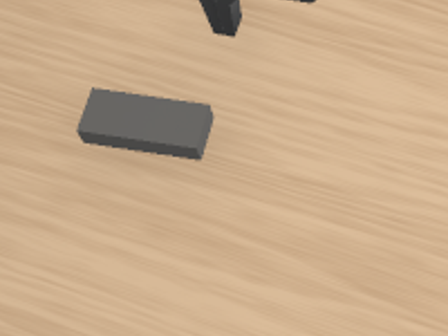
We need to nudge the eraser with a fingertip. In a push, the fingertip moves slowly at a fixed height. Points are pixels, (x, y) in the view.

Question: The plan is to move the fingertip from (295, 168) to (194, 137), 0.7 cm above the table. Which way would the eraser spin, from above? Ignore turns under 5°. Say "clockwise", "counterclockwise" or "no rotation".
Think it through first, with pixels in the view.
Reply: In the view, it goes mostly left.
The center of mass is at (146, 123).
The push's line passes through the center of mass.
Pushing left, through the center of mass, slides it with almost no turn.
Answer: no rotation
